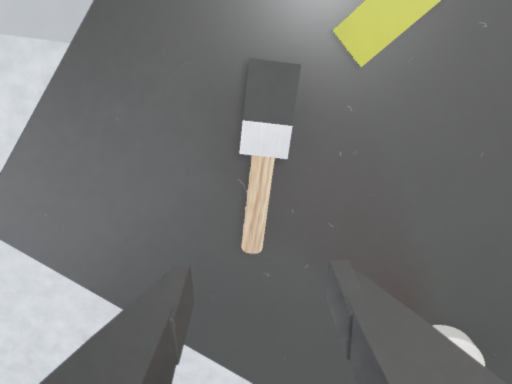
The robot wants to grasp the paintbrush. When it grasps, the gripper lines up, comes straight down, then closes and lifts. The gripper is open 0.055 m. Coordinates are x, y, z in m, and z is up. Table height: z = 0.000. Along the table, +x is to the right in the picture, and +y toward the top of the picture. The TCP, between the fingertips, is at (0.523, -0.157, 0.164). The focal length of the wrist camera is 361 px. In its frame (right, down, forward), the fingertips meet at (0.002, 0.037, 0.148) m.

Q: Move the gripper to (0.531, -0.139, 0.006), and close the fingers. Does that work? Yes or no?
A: Yes
